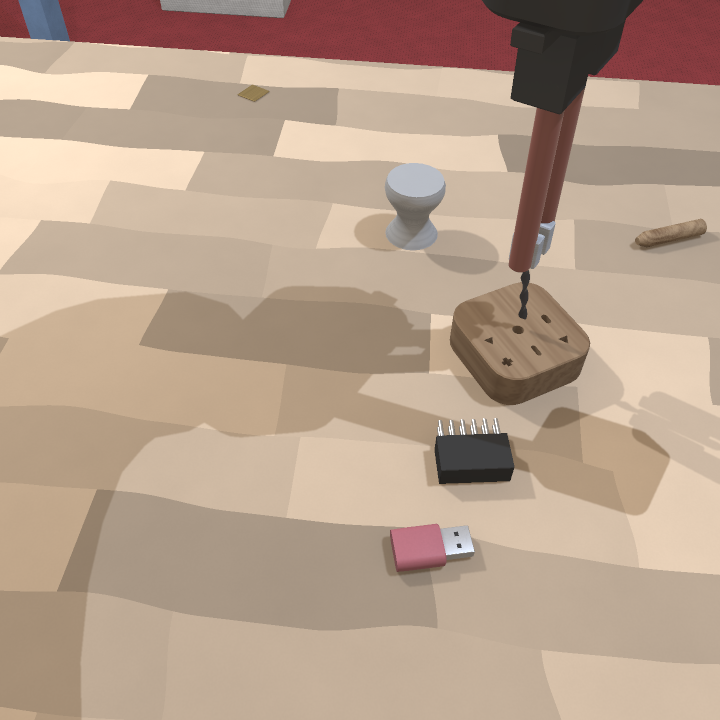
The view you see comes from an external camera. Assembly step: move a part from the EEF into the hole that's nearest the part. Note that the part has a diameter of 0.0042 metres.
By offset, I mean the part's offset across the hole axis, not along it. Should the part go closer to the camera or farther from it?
Closer
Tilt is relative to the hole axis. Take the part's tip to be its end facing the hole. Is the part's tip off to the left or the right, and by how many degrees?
The right, 8°
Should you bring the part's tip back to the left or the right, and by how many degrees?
The left, 8°
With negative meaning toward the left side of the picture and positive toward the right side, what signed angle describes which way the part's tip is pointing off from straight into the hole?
+8°
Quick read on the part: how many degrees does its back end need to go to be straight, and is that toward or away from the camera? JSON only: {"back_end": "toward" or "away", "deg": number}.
{"back_end": "toward", "deg": 6}
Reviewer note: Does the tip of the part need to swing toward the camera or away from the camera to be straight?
The tip needs to swing 6° away from the camera.
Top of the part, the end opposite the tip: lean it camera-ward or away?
Camera-ward
